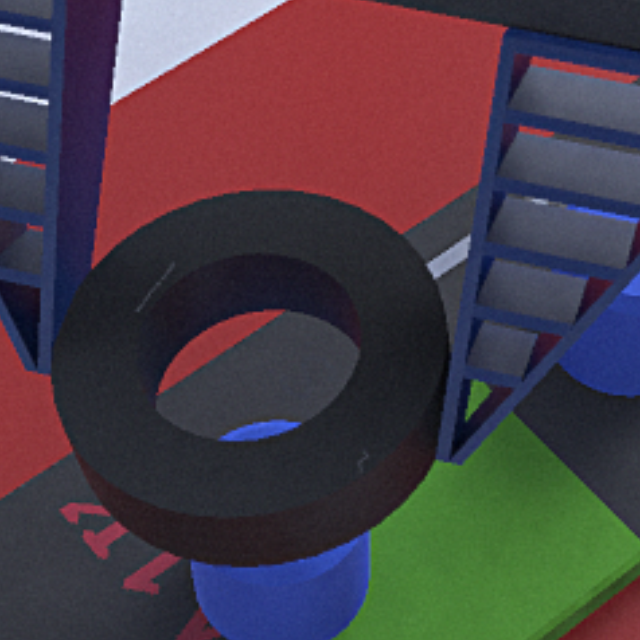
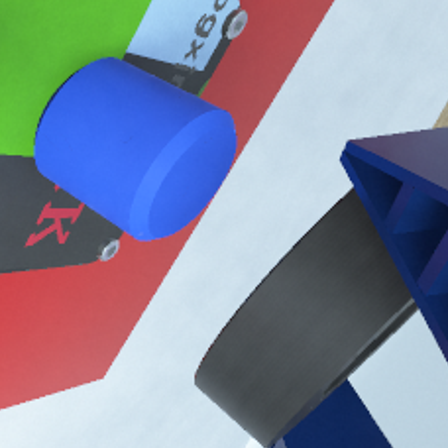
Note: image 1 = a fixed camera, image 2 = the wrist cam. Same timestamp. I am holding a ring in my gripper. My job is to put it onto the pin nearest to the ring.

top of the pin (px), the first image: [274, 494]
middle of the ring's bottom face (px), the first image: [263, 399]
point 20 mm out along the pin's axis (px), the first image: [267, 416]
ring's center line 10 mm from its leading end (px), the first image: [250, 353]
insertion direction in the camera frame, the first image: [-0.01, 0.54, 0.84]
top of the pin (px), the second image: [192, 184]
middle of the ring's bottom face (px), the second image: [312, 268]
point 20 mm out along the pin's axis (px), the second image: [310, 253]
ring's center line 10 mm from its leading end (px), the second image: [380, 315]
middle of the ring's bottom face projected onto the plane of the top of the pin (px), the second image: [186, 192]
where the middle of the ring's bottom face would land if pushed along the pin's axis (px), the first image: [271, 483]
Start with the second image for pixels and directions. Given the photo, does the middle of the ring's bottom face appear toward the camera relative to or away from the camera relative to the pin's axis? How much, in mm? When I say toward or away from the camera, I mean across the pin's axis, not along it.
0 mm
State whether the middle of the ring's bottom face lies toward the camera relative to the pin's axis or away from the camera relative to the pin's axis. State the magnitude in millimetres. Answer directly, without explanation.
0 mm
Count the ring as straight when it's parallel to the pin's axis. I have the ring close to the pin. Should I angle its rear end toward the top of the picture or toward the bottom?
Top
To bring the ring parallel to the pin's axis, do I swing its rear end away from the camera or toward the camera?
toward
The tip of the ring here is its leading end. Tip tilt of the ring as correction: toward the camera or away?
As correction, the tip should be tilted 5° away from the camera.
